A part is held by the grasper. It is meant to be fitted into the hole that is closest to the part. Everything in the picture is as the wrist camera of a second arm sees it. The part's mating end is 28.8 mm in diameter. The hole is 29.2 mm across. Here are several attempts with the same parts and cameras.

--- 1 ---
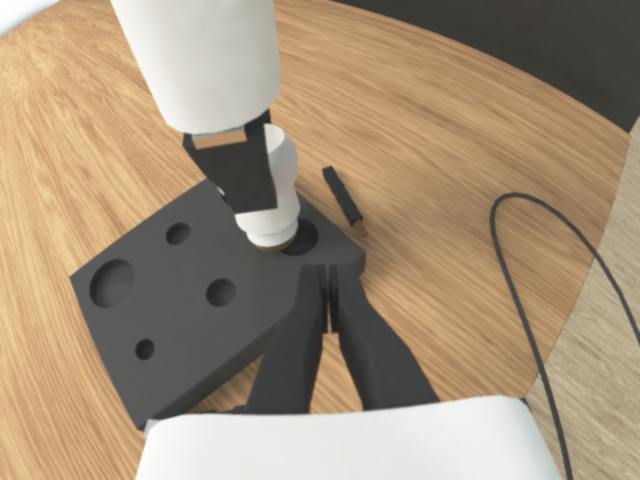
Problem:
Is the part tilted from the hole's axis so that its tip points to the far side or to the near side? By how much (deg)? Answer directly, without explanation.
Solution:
near side, 10°
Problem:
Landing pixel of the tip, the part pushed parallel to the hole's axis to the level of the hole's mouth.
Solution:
[275, 240]

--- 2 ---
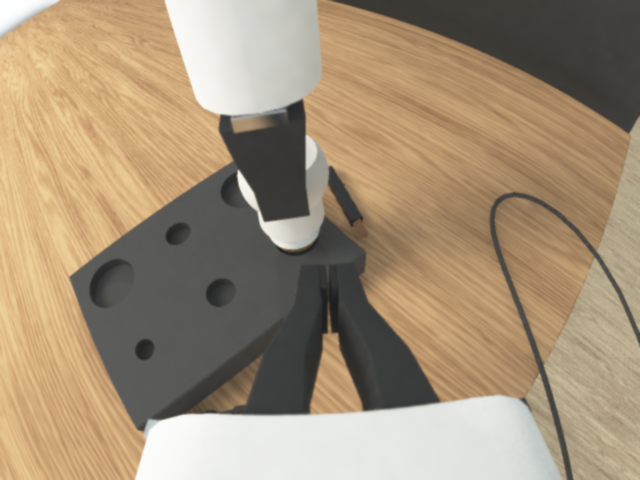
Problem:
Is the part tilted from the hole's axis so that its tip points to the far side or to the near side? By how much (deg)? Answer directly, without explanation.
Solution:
0°
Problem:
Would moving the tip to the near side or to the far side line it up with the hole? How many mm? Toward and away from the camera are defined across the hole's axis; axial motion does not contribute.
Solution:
0.0 mm
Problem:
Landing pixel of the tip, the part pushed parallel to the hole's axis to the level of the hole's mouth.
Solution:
[296, 236]

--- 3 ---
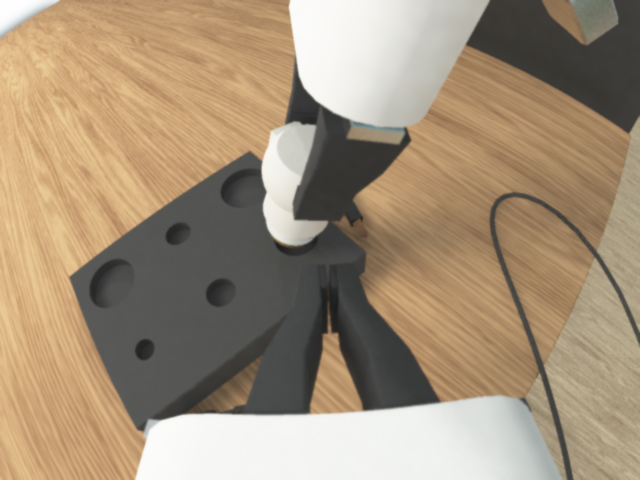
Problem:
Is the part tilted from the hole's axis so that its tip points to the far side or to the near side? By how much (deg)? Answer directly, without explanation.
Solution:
far side, 6°
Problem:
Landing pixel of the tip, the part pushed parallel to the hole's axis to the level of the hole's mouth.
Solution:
[292, 236]

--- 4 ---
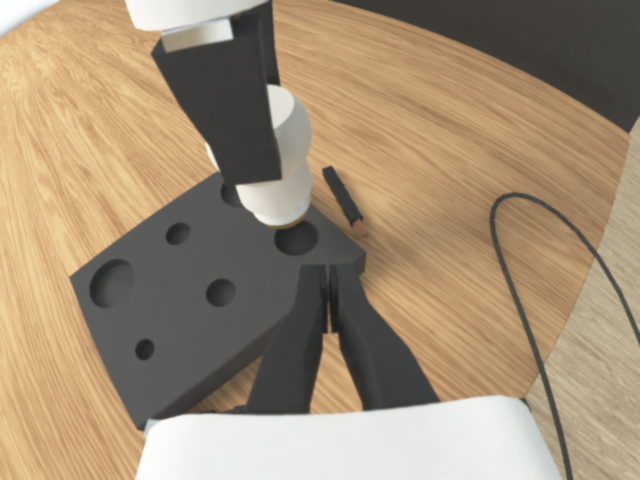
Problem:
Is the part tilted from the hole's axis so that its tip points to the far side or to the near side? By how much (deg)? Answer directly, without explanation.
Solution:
far side, 1°
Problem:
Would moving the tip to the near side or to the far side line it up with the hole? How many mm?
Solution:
far side, 5.2 mm
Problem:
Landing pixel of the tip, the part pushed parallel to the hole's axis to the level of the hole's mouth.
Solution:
[292, 243]

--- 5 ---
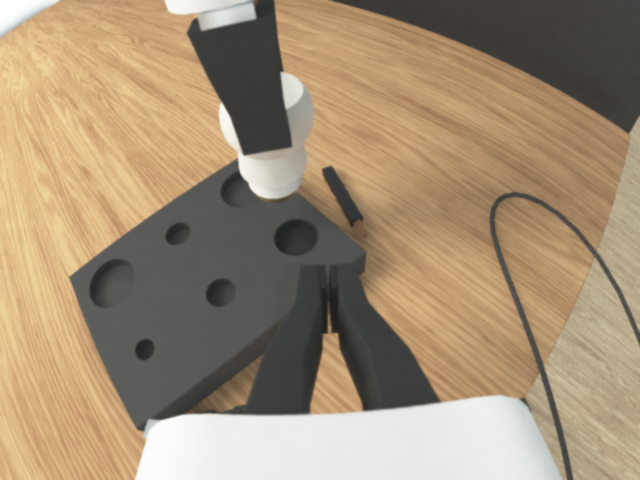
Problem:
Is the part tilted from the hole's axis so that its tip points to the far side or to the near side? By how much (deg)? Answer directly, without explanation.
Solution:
far side, 3°
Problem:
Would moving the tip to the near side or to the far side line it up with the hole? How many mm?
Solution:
near side, 20.3 mm
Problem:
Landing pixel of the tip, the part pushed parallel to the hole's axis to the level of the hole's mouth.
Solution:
[283, 215]

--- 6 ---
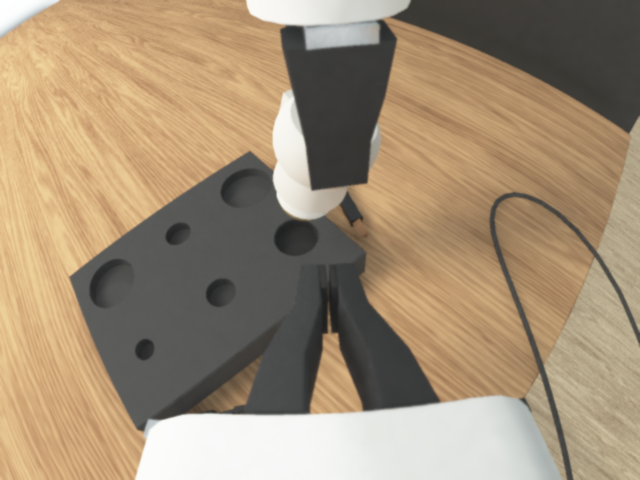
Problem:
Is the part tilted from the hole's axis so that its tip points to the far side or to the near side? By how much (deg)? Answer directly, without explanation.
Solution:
far side, 13°
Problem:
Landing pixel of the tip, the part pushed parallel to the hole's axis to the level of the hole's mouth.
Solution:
[308, 234]

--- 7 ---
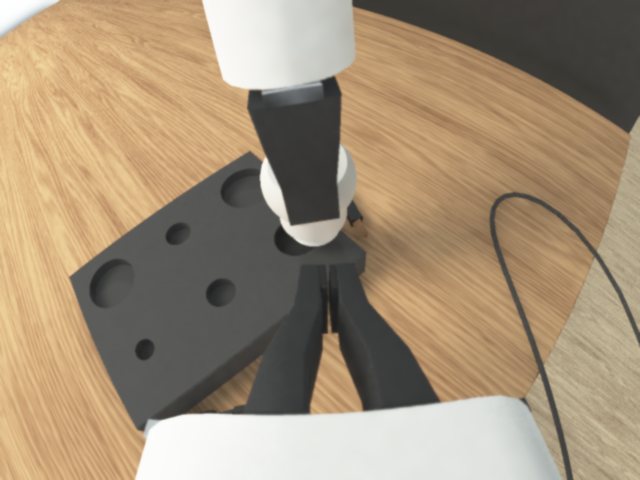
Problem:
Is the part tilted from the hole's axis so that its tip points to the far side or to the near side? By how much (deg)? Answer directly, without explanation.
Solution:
far side, 10°
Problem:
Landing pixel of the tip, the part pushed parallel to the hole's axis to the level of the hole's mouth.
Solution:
[316, 233]

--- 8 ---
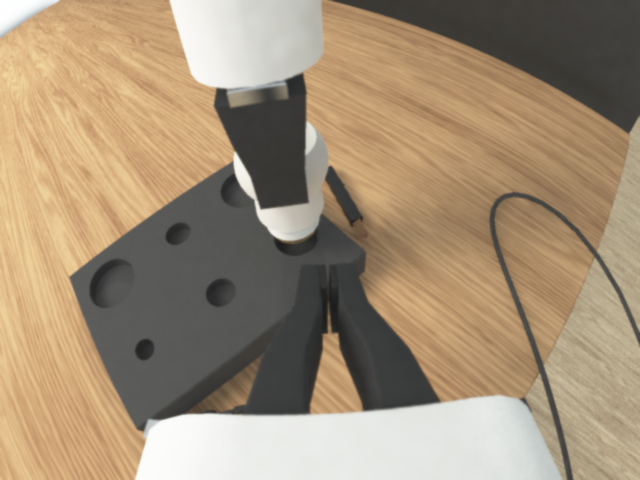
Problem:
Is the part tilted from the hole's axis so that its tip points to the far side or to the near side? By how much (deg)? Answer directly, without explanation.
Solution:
0°
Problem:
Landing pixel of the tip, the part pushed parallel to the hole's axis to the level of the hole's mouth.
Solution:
[296, 236]
